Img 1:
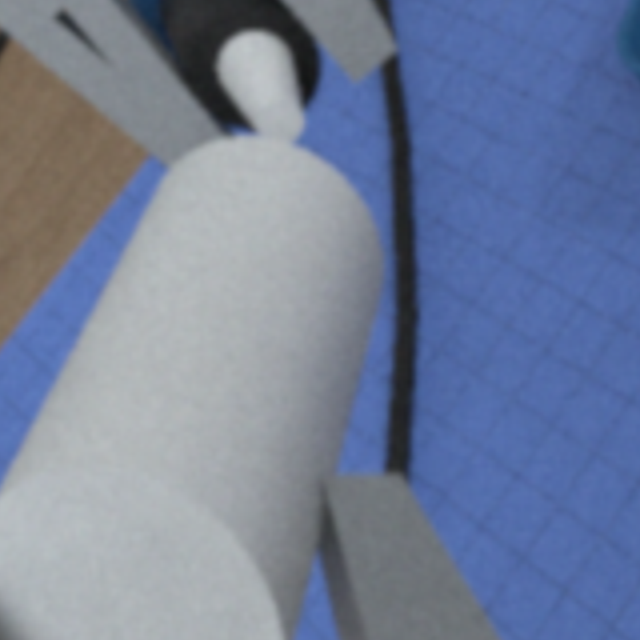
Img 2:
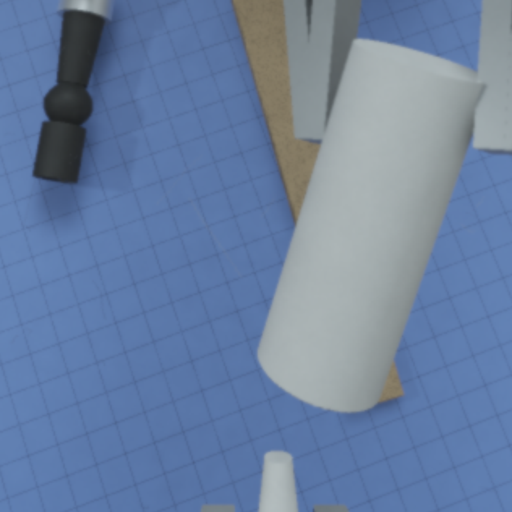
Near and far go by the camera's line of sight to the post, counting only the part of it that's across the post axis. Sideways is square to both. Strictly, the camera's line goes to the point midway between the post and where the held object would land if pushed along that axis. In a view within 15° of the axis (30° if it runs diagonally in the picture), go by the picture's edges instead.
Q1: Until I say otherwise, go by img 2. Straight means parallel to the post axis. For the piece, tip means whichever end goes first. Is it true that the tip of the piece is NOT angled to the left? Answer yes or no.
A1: no
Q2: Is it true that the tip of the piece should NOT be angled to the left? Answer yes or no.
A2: yes
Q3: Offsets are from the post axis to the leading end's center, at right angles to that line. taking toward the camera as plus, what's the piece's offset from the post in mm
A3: -2 mm
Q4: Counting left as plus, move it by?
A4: 5 mm
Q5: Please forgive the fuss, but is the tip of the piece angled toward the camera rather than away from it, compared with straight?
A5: No
